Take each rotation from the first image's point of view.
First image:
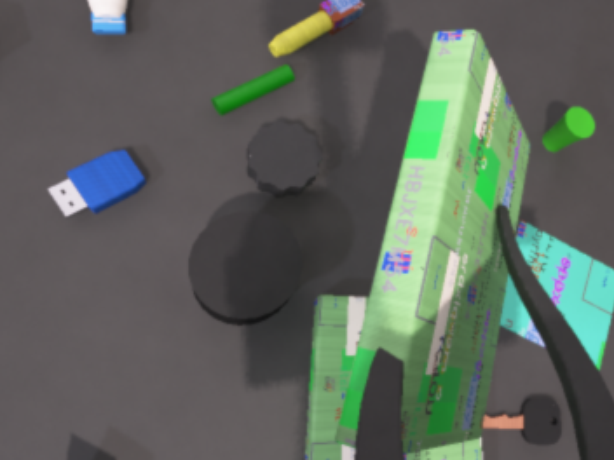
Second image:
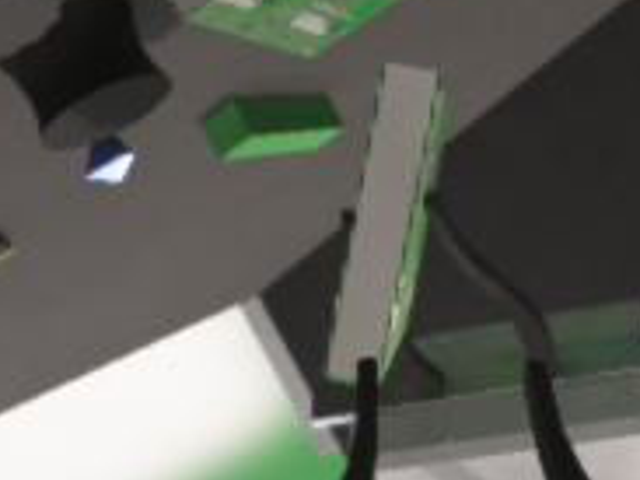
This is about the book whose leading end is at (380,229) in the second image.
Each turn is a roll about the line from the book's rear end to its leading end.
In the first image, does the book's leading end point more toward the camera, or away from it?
away

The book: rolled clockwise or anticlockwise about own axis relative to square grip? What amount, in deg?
24° anticlockwise
